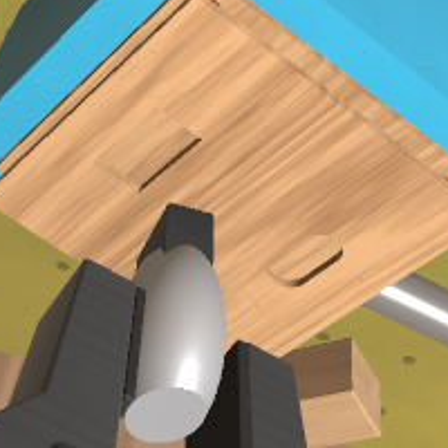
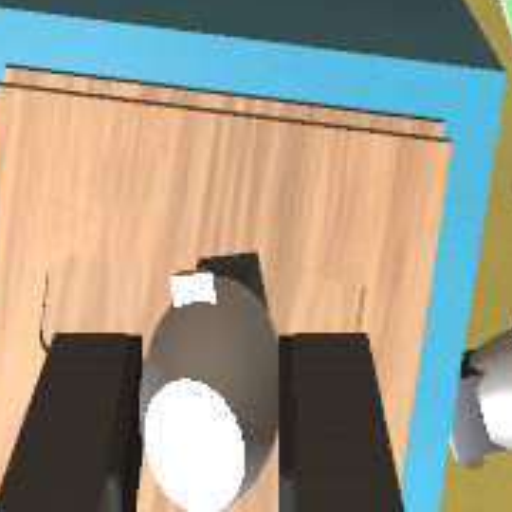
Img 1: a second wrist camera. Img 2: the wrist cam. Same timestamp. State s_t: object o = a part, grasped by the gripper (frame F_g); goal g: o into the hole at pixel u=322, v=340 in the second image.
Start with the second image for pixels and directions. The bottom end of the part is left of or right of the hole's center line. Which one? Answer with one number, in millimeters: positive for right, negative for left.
-11.3
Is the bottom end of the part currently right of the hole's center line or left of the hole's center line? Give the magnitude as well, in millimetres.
left, 11.3 mm
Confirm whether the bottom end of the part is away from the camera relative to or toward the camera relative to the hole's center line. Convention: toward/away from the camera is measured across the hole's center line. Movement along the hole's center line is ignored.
toward
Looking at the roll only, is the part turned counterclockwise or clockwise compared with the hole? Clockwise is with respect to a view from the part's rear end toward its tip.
counterclockwise
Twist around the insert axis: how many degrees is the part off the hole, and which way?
18°, counterclockwise
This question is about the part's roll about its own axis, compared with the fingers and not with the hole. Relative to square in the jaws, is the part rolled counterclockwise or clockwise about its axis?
counterclockwise
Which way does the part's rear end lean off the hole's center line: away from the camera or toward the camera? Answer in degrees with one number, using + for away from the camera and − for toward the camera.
-1
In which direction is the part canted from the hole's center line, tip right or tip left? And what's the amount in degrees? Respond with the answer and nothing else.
right, 8 degrees
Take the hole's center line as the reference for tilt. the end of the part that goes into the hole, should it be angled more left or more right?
left
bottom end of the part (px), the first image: (174, 234)
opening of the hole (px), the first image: (146, 151)
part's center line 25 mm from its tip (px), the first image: (167, 383)
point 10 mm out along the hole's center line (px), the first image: (134, 196)
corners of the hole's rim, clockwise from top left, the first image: (92, 162), (155, 106), (201, 139), (138, 193)
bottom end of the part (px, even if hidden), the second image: (240, 307)
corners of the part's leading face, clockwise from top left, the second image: (203, 257), (257, 251), (277, 356), (222, 361)
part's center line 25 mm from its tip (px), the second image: (202, 421)
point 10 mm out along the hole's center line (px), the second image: (325, 383)
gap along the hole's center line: 5.4 mm
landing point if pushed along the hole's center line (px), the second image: (241, 286)
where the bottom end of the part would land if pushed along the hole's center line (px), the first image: (179, 209)
